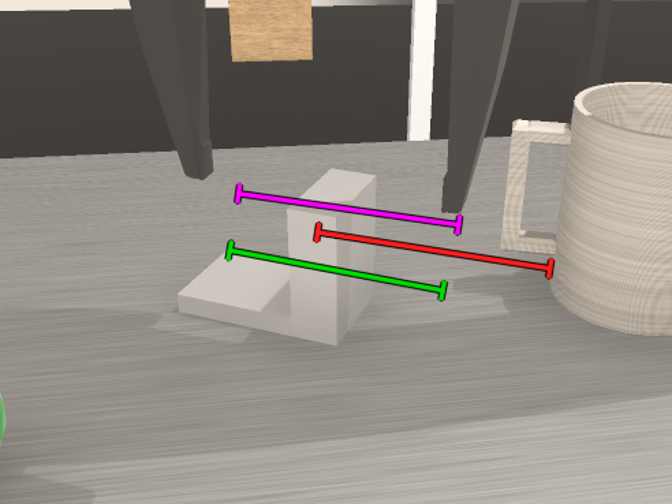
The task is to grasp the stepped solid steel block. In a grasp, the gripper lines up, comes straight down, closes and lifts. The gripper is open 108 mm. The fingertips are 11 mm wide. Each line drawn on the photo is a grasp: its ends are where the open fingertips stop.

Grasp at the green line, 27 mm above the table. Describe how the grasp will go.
It's held firmly, and lifts cleanly.
